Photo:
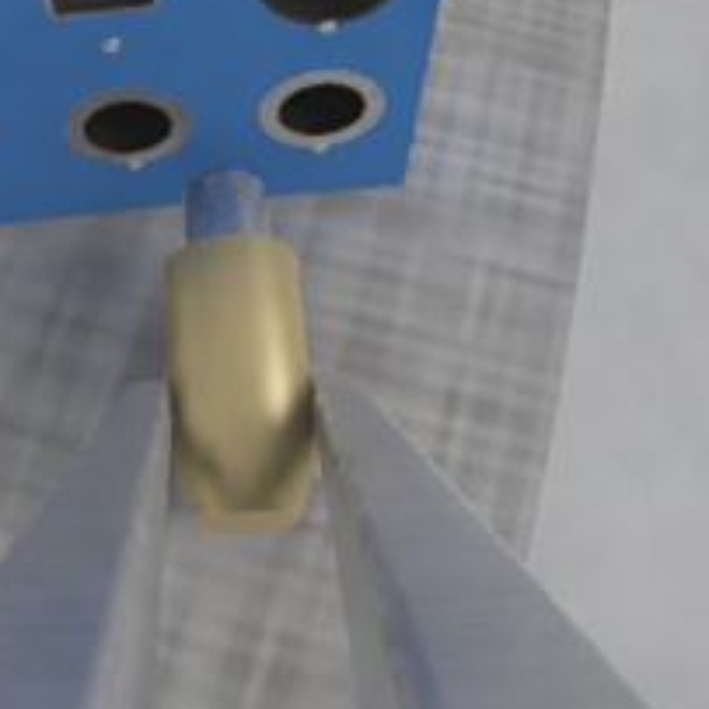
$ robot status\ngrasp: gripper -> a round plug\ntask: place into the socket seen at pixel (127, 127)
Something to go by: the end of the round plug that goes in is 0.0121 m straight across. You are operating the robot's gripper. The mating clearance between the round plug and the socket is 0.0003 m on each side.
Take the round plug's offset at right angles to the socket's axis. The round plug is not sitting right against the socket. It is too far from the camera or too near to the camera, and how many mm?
Too far from the camera, by 9.8 mm.

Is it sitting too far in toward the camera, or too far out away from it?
Too far out away from it

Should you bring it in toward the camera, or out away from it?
In toward the camera

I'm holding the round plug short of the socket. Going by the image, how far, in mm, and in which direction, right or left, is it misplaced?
13.1 mm, right
